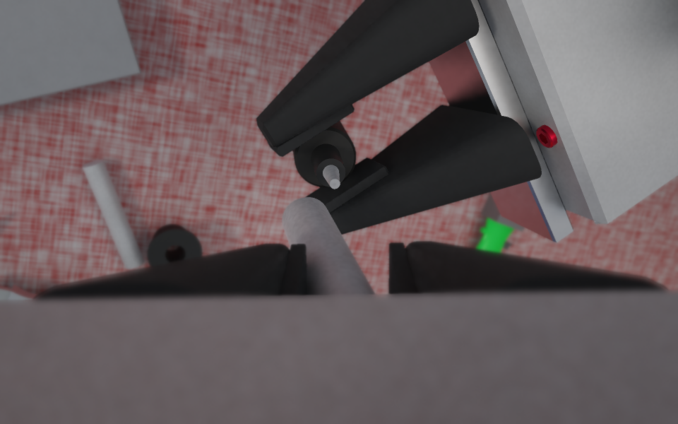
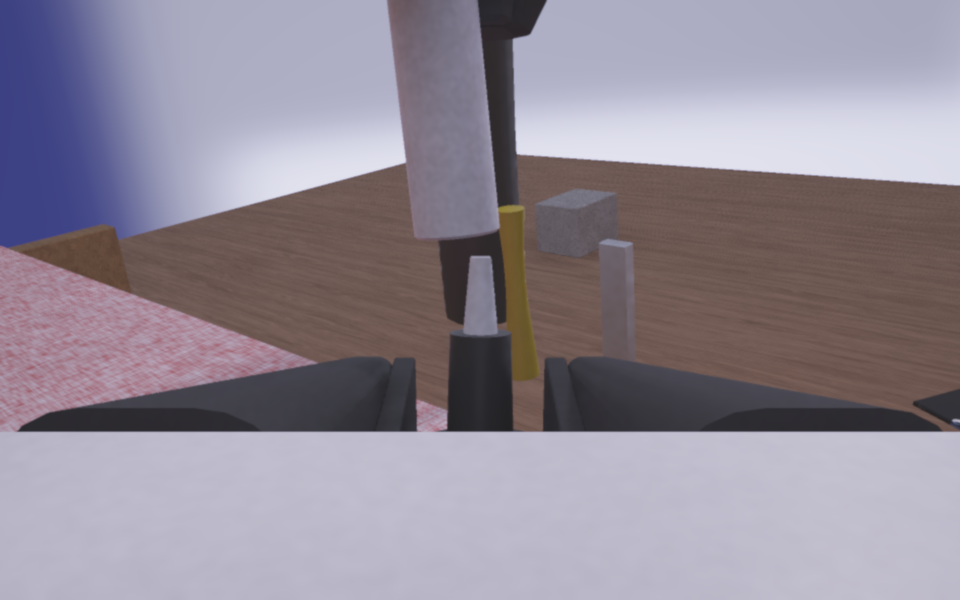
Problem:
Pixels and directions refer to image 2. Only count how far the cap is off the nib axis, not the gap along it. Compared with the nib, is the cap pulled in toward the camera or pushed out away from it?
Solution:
Pushed out
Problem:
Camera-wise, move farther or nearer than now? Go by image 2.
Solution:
Nearer
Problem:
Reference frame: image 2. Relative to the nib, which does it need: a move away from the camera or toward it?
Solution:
toward
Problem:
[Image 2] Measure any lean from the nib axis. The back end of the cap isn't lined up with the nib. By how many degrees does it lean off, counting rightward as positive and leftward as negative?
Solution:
-6°
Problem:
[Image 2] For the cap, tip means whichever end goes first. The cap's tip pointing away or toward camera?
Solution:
away
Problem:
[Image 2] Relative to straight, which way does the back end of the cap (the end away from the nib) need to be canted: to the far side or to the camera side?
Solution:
Far side
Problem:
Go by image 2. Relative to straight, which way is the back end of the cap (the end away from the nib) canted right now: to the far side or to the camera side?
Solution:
Camera side
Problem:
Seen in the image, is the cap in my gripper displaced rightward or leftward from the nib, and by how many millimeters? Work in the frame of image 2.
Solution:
Leftward, 2.3 mm
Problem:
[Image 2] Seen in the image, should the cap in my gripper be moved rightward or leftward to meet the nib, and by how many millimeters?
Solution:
Rightward, 2.3 mm
